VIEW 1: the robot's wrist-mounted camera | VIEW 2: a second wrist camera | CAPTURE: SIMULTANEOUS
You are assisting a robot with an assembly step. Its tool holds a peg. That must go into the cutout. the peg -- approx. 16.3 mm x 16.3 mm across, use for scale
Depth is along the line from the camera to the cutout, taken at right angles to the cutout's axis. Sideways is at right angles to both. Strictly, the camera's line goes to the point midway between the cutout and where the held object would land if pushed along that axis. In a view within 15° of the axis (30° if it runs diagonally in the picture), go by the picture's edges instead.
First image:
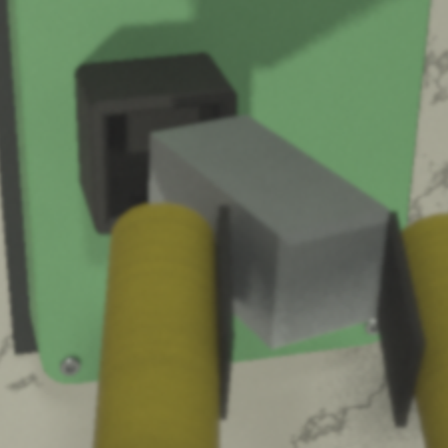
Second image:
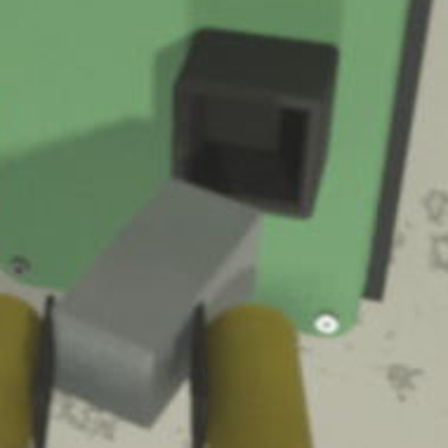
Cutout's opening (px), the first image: (165, 164)
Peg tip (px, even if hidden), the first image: (194, 171)
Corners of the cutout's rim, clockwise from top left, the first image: (107, 118), (221, 106), (219, 208), (111, 220)
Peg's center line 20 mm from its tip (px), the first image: (265, 227)
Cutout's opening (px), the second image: (243, 153)
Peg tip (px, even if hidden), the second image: (215, 229)
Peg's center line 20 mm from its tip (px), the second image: (154, 305)
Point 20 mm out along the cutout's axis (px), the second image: (217, 228)
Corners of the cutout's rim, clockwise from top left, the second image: (189, 96), (305, 113), (296, 207), (186, 189)
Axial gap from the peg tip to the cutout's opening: 14 mm
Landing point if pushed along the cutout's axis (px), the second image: (233, 178)
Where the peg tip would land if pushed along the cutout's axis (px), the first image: (174, 133)
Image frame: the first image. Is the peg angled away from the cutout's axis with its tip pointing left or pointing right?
Left
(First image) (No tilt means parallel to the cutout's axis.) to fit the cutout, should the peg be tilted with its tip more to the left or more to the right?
right
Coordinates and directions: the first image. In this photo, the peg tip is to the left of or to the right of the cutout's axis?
Right
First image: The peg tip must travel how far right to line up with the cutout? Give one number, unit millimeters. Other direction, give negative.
-4
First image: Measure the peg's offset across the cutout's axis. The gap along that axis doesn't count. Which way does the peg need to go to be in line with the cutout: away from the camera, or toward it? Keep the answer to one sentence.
It needs to go away from the camera.
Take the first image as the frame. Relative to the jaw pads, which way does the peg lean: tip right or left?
Left
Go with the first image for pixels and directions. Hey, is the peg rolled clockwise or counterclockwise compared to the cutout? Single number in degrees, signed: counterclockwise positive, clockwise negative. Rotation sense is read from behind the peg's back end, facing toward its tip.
-2
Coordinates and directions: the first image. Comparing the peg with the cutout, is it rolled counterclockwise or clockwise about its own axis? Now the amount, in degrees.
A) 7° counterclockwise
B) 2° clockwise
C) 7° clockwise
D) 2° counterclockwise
B
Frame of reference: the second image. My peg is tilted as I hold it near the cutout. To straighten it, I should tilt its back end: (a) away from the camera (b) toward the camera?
b
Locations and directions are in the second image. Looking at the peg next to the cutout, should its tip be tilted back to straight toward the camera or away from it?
Its tip should be tilted back away from the camera.
